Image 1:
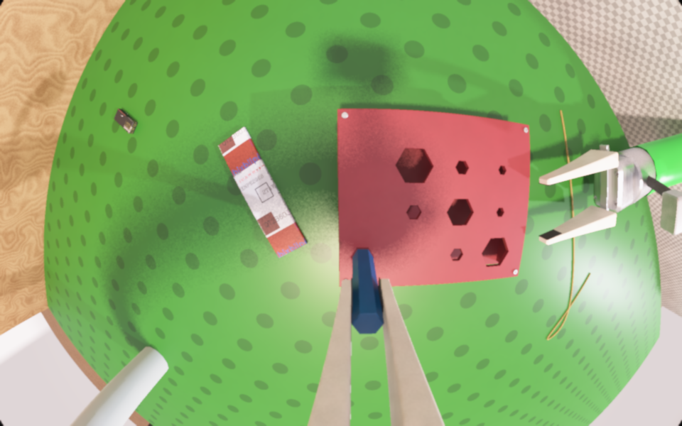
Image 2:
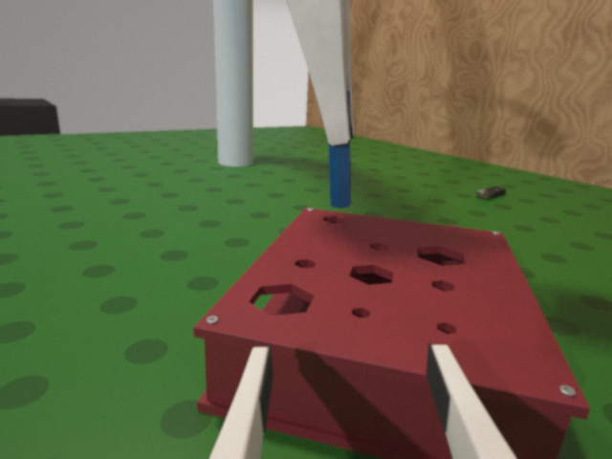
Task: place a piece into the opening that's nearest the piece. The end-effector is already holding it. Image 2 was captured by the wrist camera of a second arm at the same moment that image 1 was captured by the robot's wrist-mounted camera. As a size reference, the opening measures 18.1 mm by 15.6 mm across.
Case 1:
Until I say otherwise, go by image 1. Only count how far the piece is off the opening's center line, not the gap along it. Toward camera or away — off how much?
4 mm toward the camera.
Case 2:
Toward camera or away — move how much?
4 mm away from the camera.
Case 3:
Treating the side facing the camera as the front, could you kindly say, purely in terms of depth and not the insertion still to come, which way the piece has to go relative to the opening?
Toward the back
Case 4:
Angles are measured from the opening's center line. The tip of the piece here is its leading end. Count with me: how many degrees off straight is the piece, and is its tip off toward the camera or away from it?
5.6 degrees, toward the camera.
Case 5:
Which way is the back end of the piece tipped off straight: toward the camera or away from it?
The back end is tipped away from the camera.
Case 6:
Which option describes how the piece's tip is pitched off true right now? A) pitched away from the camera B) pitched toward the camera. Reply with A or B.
B
